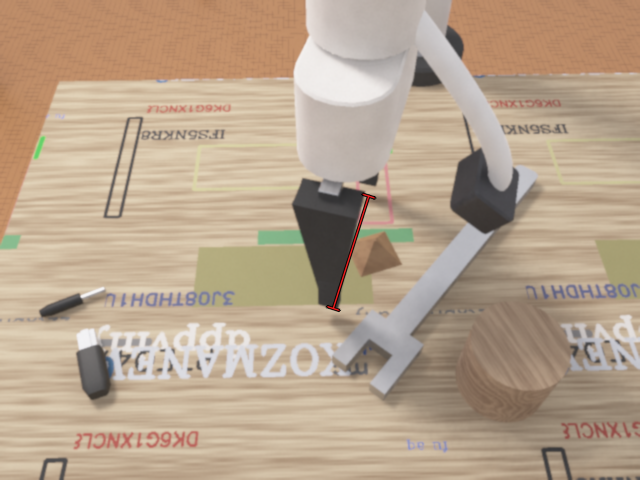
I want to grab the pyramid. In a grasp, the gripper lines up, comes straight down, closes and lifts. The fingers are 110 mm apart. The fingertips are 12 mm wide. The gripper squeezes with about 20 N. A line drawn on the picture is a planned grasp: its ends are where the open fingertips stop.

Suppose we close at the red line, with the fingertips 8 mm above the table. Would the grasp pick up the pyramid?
No.

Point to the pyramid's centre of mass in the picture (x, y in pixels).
(373, 250)
